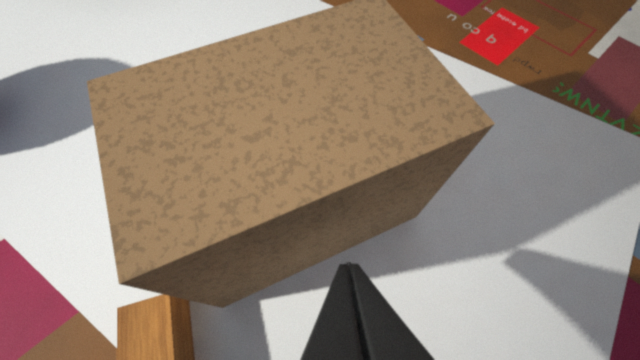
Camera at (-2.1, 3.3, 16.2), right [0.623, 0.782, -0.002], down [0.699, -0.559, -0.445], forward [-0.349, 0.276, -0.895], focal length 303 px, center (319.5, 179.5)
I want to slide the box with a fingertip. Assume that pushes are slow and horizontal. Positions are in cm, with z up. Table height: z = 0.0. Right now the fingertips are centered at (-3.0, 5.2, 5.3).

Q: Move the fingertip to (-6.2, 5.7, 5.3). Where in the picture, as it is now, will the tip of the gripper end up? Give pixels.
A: (305, 195)

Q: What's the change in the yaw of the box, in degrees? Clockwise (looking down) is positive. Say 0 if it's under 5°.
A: 0

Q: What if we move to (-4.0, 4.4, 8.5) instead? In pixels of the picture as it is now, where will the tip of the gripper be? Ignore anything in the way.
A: (312, 237)

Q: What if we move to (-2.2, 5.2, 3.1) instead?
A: (356, 295)

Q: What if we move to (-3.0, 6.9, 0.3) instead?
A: (364, 266)

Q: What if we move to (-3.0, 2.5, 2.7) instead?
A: (293, 324)
